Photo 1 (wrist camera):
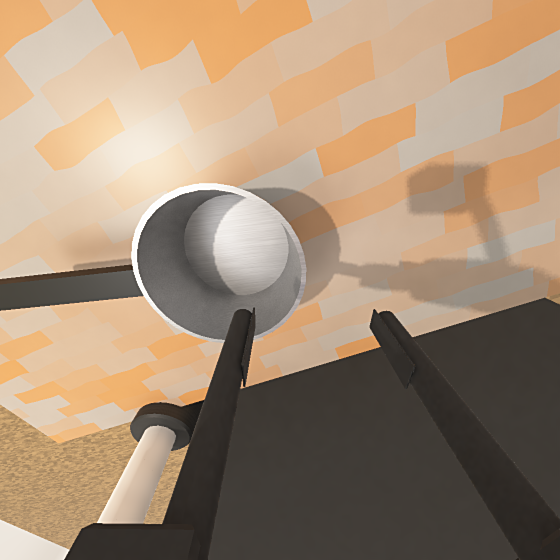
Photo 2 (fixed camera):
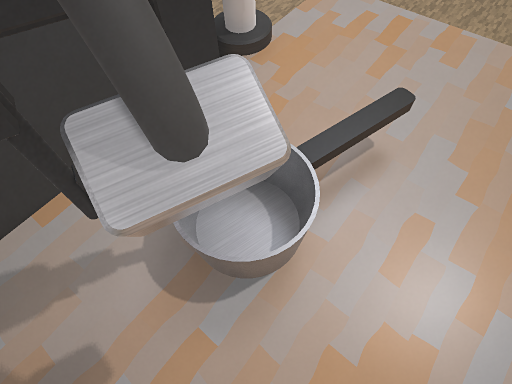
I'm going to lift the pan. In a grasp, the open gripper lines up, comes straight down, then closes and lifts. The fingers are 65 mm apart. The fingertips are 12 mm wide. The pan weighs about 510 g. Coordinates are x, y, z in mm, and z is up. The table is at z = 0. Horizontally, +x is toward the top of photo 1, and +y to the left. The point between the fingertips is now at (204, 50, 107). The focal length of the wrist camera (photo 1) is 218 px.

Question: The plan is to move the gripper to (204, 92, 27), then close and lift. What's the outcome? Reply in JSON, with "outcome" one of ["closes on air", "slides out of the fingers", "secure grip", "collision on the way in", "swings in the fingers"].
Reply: {"outcome": "collision on the way in"}
